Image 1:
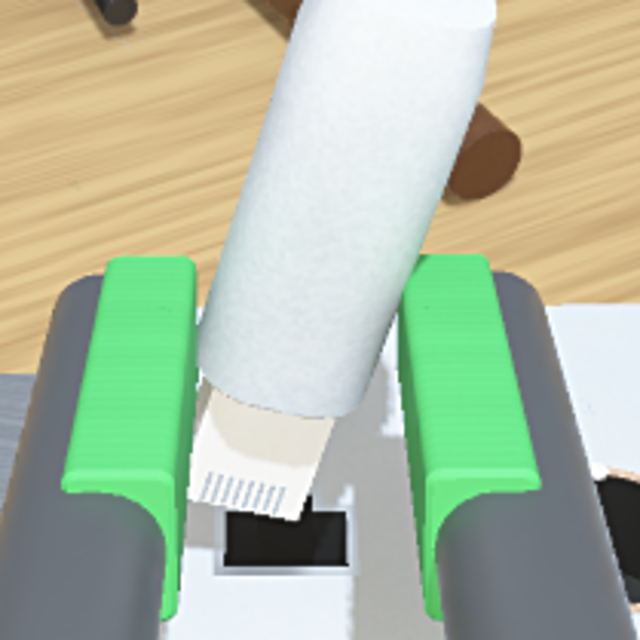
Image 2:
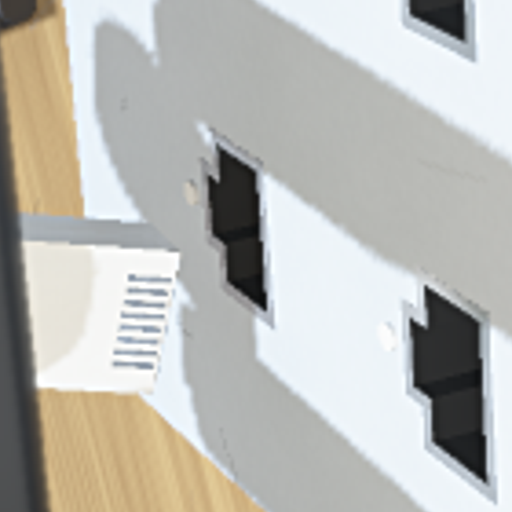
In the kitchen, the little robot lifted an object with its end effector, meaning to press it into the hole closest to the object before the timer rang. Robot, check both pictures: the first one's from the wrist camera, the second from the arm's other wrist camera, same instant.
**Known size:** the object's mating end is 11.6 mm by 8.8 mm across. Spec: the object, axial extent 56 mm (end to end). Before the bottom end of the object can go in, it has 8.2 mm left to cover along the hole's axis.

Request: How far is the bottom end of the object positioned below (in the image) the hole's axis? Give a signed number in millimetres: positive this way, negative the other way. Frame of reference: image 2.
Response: 4.3
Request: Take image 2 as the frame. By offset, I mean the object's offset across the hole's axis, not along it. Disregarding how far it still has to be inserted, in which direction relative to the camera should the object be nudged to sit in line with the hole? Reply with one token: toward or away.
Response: toward
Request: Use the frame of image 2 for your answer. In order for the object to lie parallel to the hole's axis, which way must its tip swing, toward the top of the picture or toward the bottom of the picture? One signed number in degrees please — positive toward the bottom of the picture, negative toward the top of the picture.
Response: -17
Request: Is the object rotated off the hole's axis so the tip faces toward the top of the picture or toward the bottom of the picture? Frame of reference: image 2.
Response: Down
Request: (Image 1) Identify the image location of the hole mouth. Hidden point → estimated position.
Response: (285, 539)
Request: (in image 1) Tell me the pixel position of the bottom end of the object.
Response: (236, 486)
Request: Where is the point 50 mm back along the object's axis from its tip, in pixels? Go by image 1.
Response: (389, 49)
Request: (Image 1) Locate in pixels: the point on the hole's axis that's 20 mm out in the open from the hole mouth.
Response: (283, 393)
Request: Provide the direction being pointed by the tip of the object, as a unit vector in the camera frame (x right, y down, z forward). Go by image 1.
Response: [-0.24, 0.82, 0.52]
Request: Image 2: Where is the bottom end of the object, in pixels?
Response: (154, 308)
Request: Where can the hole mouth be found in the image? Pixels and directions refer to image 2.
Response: (242, 227)
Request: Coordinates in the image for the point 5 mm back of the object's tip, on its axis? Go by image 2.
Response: (93, 303)
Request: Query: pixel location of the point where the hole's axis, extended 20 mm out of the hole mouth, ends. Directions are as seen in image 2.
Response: (4, 287)
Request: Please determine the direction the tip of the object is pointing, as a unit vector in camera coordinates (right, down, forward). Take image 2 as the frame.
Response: [0.97, 0.09, 0.23]
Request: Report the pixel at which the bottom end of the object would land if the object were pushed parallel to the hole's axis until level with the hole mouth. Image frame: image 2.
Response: (249, 283)
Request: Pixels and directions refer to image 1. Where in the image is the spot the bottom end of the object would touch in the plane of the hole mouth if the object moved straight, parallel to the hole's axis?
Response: (239, 543)
